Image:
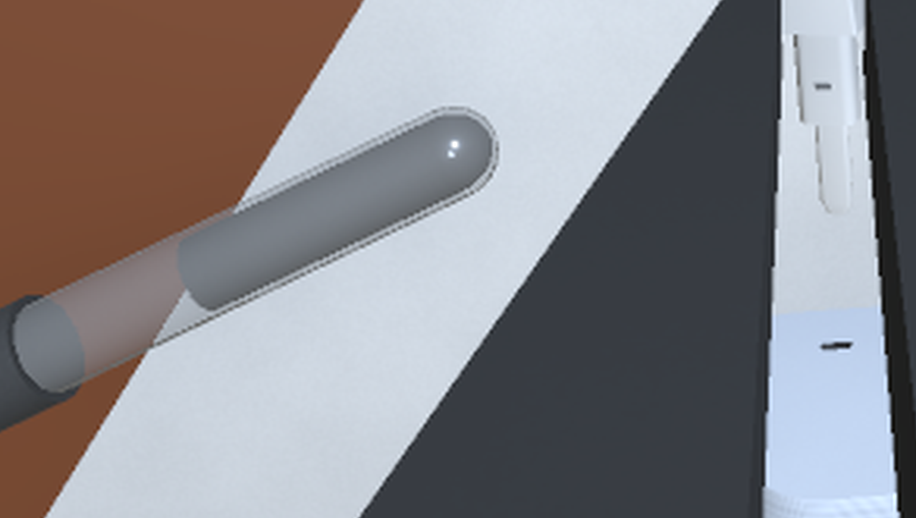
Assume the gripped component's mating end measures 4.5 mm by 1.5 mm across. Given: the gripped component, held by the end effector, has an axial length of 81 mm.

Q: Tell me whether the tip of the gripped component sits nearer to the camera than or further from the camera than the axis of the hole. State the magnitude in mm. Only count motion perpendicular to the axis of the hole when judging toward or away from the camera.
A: 15.1 mm nearer
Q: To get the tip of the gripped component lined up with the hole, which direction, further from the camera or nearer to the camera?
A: further
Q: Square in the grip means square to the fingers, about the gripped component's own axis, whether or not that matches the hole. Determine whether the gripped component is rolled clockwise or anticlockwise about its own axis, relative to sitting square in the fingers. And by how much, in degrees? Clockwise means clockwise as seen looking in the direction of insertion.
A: Unclear from this view: probably between 30 deg clockwise and 14 deg anticlockwise. I'd look again from closer, or from another side.
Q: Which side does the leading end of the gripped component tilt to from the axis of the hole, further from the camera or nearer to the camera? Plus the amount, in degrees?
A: 1 deg further
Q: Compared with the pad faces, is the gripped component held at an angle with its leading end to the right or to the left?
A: right
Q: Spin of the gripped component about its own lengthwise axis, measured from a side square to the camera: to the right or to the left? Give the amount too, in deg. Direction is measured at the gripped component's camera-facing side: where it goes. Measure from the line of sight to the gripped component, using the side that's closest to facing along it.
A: Hard to tell from this view: somewhere between 30 deg left and 14 deg right. A closer look or another angle would help.
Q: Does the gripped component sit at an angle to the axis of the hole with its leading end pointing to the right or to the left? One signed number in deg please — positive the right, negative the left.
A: 3
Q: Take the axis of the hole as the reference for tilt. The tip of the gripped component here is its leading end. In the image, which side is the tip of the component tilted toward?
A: Right
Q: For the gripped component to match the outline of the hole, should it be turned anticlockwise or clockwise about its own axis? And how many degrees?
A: Hard to tell from this view: somewhere between 14 deg clockwise and 30 deg anticlockwise. A closer look or another angle would help.
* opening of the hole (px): (836, 345)
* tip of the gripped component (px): (838, 213)
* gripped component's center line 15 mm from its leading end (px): (830, 107)
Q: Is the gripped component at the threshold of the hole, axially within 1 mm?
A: no
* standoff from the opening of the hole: 28.3 mm
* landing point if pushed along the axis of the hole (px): (840, 405)
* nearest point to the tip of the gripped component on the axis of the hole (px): (834, 166)
